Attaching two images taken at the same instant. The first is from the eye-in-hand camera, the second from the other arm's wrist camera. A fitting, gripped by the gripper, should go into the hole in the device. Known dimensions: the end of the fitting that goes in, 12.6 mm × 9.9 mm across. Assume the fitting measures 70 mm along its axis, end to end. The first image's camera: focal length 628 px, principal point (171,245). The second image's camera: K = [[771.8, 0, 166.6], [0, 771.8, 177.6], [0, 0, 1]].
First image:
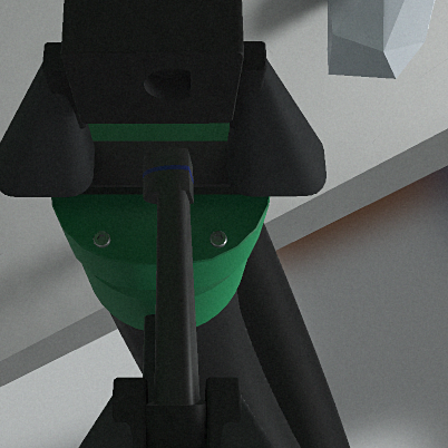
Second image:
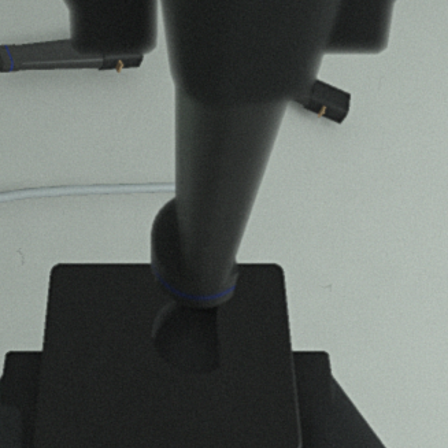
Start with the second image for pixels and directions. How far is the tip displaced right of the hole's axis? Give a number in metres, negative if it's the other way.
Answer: 0.000
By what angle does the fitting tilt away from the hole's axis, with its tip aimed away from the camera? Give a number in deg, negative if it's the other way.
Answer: +6.4
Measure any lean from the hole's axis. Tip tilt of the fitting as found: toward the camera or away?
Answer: As found, the tip is tilted 6.4° away from the camera.
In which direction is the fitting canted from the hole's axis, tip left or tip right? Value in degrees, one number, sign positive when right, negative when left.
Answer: -1.5
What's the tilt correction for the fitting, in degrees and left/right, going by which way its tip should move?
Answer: 1.5° right
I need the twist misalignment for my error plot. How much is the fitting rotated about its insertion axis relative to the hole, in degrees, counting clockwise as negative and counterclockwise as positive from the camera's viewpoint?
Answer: 6.3°
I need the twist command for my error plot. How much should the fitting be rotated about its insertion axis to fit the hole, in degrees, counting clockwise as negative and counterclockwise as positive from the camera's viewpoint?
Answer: -6.3°
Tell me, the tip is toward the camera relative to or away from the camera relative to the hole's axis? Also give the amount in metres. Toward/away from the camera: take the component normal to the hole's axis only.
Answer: away, 0.002 m
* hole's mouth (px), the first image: (173,85)
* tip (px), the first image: (173,157)
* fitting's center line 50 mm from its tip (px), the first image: (178,406)
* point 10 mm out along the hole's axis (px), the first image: (173,126)
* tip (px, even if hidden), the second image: (198,264)
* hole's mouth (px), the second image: (195,333)
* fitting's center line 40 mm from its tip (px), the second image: (222,80)
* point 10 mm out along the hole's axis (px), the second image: (197,302)
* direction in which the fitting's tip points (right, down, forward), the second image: [-0.02, 0.50, 0.87]
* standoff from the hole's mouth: 0.018 m
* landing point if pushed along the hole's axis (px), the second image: (194,323)
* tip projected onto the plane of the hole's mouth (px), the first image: (173,81)
